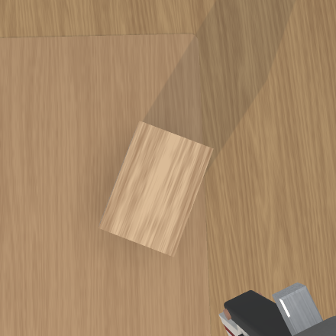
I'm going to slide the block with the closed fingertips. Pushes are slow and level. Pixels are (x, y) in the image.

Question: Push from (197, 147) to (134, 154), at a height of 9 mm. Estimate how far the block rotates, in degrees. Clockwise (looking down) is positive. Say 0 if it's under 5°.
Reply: -36
